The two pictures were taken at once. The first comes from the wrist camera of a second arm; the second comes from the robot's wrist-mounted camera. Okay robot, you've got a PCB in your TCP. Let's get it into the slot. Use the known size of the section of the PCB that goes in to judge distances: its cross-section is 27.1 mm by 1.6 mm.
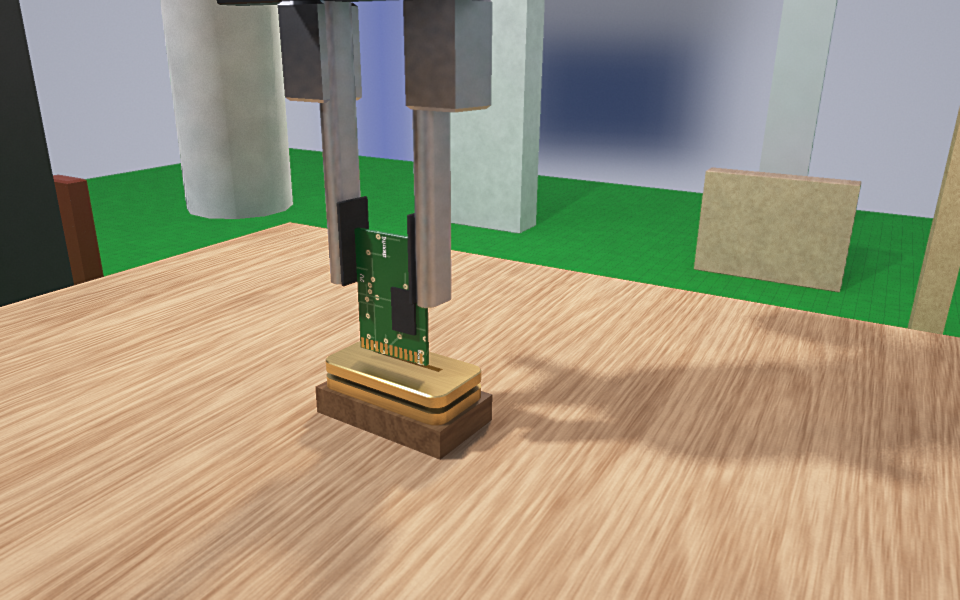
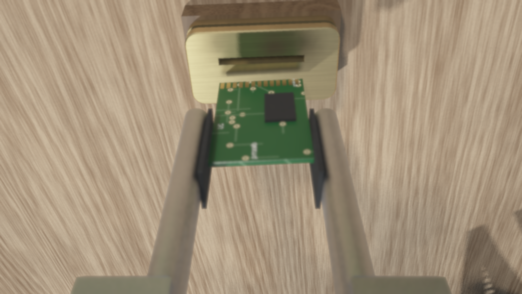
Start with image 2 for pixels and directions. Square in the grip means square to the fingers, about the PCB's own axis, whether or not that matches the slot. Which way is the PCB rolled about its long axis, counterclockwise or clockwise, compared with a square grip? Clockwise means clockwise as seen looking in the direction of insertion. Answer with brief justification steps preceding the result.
Across its tip, its midline runs from (219, 84) to (302, 80)
Square in the fingers, that would run from (219, 82) to (302, 82)
So it's rolled about 3° counterclockwise
=> Counterclockwise

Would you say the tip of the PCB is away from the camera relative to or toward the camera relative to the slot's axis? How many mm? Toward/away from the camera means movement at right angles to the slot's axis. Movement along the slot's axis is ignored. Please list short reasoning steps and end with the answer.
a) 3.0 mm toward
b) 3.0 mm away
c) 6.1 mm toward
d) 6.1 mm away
Image 2: tip at (261, 82), slot at (261, 60)
Image 1: tip at (393, 356), slot at (407, 360)
Let g be the gap along the axis, d the offset away from image 2's camera, and s the offset to the right in image 2
s ≈ -0.3 mm
In image 2 it looks 7.1 mm out along the axis: 0.46 g + 0.89 d = 7.1
In image 1 it looks 1.5 mm out along the axis: 0.91 g - 0.32 d - 0.27 s = 1.5
Solving: g = 3.7 mm, d = 6.1 mm
=> d

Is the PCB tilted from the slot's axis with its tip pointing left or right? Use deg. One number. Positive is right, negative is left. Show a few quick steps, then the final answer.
Tip at (261, 82)
30 mm back along its center line: (261, 137)
If it were straight, that would be at (262, 138)
The difference has a component of 1.1 px left
At about 3.64 px/mm, that's 1.1 / 3.64 = 0.3 mm
Its rear end leans asin(0.3 / 30) = 1° that way, so its tip points right
=> 1

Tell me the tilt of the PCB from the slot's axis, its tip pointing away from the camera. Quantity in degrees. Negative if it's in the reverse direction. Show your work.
Tip at (261, 82)
30 mm back along its center line: (261, 137)
If it were straight, that would be at (262, 138)
The difference has a component of 0.7 px toward the camera
At about 2.9 px/mm, that's 0.7 / 2.9 = 0.2 mm
Its rear end leans asin(0.2 / 30) = 0° that way
=> 0
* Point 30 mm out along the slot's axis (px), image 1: (404, 274)
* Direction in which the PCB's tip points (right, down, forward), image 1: [-0.01, 0.94, 0.33]
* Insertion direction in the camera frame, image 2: [-0.01, -0.62, 0.78]
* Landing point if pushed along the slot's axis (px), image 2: (260, 76)
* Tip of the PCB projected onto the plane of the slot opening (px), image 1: (394, 366)

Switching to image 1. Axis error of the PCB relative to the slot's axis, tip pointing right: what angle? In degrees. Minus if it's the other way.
0
